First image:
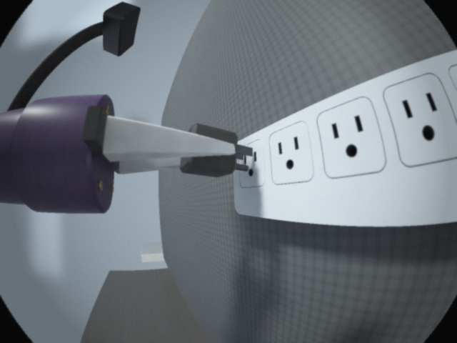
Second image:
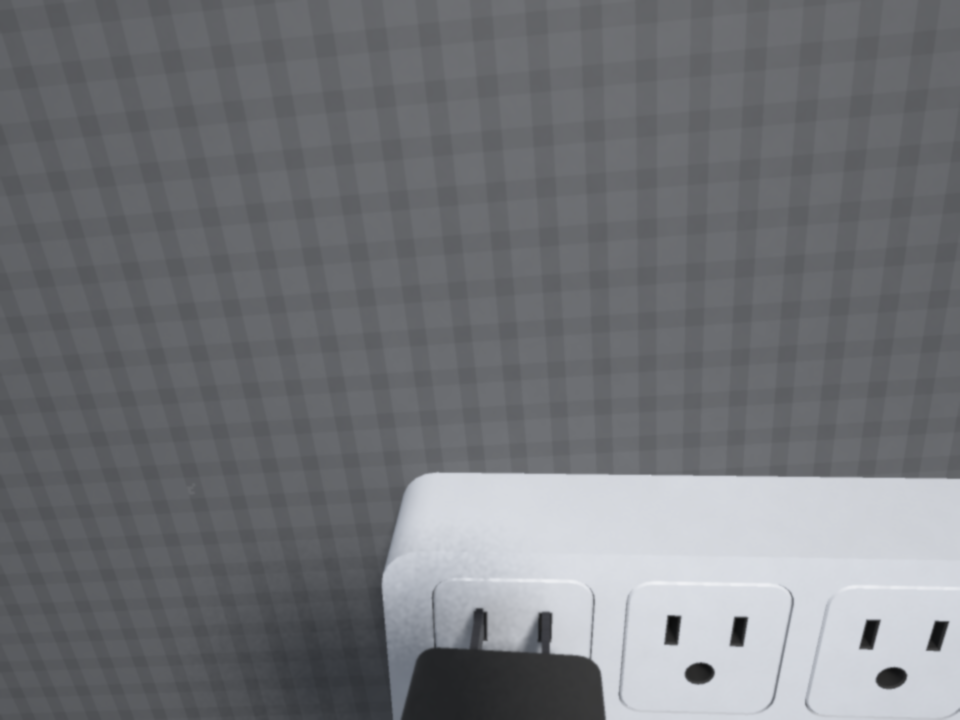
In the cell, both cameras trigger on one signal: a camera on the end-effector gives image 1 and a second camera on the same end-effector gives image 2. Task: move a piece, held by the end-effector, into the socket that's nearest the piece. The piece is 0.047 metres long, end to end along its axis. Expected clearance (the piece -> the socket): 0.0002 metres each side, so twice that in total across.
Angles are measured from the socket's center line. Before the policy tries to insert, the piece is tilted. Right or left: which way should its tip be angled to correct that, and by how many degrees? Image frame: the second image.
Left, 3 degrees
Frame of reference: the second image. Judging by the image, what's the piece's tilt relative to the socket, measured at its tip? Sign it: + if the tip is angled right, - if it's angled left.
3°
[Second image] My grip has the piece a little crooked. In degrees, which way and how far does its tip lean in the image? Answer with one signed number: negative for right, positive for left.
-3°
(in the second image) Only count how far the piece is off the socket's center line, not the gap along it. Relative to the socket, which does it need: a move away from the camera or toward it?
away
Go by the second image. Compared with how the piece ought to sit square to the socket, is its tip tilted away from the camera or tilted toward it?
Away from the camera
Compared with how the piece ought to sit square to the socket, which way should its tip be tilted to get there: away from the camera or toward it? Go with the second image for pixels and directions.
Toward it
